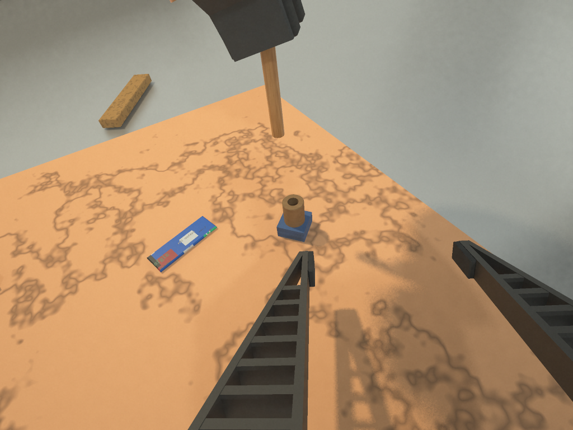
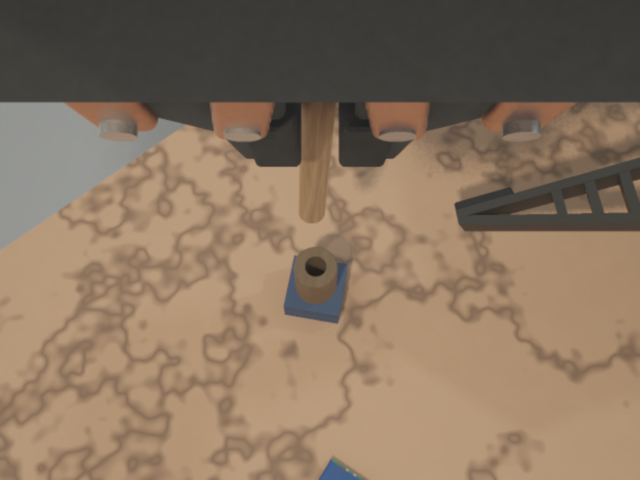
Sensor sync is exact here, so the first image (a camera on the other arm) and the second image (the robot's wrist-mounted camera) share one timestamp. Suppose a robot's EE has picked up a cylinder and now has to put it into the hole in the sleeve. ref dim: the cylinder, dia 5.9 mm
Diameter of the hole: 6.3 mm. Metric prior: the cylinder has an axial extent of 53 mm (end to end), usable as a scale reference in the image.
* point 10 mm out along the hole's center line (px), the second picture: [315, 253]
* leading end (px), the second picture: [311, 211]
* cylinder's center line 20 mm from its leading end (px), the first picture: [273, 94]
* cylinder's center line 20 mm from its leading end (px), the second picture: [314, 166]
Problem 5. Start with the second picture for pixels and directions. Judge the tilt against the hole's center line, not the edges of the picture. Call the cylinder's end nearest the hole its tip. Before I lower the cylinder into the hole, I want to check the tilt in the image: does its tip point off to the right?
No
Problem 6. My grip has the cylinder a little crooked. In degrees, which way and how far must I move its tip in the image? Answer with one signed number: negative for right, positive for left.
-2°
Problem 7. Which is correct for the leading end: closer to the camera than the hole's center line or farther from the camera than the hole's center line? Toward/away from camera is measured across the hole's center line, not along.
closer
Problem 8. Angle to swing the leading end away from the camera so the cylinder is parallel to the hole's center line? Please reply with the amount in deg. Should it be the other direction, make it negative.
0
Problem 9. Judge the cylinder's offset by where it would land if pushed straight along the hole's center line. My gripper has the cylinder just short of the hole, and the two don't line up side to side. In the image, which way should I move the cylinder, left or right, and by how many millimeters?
Right, 0.7 mm
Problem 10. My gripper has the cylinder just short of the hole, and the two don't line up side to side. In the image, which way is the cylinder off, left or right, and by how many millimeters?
Left, 0.7 mm
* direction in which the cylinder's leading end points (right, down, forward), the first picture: [0.08, 0.63, 0.77]
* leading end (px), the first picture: [278, 134]
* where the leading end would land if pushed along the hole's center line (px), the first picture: [285, 200]
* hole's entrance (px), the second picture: [315, 266]
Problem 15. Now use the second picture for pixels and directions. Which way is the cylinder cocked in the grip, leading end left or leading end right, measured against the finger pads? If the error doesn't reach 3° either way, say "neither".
neither
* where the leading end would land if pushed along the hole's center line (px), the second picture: [313, 280]
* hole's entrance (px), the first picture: [292, 201]
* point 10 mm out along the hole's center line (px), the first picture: [291, 189]
